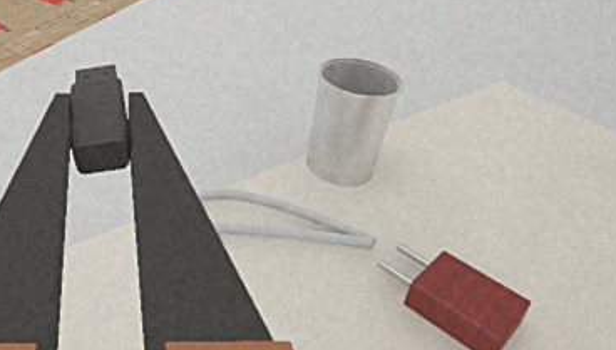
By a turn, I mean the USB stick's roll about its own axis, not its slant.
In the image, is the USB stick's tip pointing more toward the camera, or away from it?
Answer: away
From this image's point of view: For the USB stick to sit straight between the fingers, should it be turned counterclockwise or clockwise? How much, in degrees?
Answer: 8.4° clockwise
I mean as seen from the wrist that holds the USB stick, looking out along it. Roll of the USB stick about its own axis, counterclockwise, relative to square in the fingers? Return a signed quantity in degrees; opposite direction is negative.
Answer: +8.4
